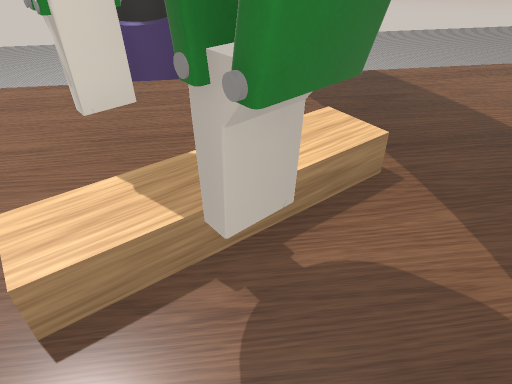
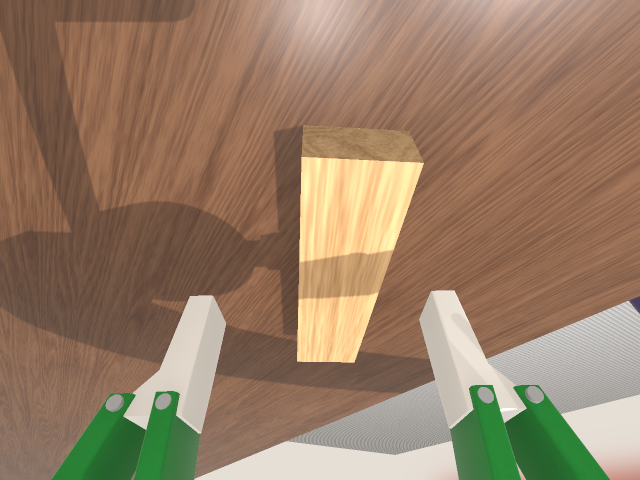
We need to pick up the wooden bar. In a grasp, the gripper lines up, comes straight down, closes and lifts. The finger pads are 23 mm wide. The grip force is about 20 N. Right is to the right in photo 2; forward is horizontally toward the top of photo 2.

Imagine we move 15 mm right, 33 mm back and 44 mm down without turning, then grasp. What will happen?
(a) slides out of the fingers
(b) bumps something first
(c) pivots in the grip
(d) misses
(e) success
e
